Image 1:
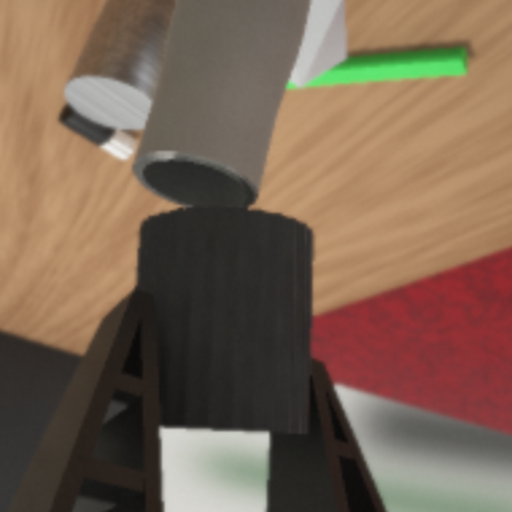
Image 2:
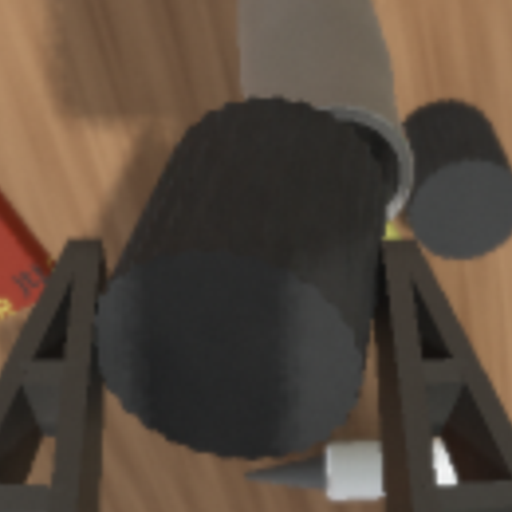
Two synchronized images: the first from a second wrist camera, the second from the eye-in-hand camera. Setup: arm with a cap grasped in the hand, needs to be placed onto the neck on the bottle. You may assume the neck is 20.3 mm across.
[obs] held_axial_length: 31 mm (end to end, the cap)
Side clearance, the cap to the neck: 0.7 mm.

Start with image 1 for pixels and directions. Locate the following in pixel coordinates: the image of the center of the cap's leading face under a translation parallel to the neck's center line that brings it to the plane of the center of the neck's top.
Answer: (233, 205)
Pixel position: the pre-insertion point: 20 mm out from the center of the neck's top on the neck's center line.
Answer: (161, 306)
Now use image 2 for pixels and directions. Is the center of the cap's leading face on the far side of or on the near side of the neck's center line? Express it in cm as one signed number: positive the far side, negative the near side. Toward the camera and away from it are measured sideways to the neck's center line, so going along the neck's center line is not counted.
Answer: -0.1
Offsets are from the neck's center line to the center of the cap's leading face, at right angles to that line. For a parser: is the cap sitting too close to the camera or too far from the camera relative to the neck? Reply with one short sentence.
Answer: It is too close to the camera.
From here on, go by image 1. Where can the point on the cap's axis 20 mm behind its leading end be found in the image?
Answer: (220, 358)
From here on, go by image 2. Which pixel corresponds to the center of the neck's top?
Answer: (335, 177)
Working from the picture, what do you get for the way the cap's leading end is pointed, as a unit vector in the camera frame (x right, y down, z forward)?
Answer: [0.20, -0.50, 0.84]
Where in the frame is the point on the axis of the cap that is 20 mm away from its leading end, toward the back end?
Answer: (245, 296)
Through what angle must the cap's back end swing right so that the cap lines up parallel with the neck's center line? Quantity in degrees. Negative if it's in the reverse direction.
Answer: 12
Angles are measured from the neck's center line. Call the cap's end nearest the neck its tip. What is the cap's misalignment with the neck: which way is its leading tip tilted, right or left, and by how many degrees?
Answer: Right, 12 degrees
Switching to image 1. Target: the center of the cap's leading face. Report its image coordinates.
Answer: (226, 232)
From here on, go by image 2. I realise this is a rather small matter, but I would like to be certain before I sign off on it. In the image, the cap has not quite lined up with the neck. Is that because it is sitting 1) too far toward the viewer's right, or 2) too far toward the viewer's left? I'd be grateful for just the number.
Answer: 2
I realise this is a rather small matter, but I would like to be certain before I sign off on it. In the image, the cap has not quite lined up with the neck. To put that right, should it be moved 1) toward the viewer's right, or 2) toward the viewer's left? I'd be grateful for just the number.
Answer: 1
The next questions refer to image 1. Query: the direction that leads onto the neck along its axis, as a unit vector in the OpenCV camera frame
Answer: [0.23, -0.93, 0.29]
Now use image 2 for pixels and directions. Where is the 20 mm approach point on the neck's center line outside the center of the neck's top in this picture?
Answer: (351, 269)
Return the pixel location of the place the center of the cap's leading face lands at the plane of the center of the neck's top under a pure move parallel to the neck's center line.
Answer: (274, 177)
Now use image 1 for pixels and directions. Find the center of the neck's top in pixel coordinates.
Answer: (194, 185)
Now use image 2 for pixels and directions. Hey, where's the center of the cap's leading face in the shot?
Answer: (276, 197)
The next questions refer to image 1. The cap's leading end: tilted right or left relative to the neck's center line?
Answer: left
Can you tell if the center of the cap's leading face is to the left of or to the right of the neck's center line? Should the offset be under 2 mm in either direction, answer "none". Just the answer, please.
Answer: right
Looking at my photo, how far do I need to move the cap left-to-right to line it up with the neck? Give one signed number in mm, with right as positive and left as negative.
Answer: -7 mm
